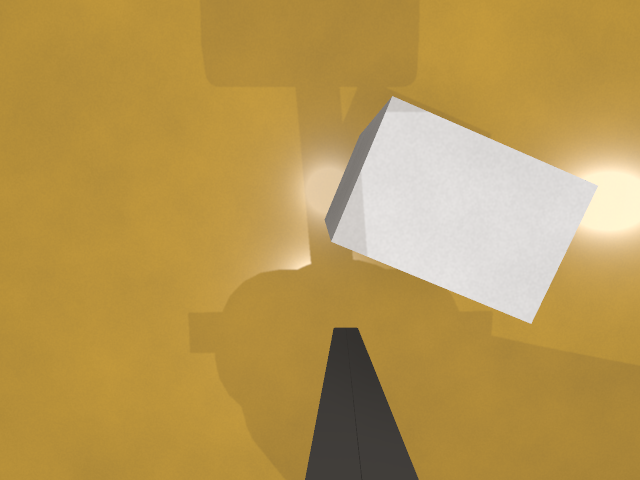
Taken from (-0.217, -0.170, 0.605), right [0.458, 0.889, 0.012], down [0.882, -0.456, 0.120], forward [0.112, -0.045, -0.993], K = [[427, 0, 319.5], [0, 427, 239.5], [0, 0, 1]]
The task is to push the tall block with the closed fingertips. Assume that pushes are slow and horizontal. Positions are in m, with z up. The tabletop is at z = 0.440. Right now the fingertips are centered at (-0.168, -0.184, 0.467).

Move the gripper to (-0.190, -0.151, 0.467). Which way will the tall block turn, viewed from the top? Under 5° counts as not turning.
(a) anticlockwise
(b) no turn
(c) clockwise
b

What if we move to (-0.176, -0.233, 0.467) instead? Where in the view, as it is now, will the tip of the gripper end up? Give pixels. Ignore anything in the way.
(205, 382)

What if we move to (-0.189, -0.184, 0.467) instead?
(317, 283)

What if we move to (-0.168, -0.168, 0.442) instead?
(375, 296)

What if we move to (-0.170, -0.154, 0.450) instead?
(410, 280)

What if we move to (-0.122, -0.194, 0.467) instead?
(377, 462)
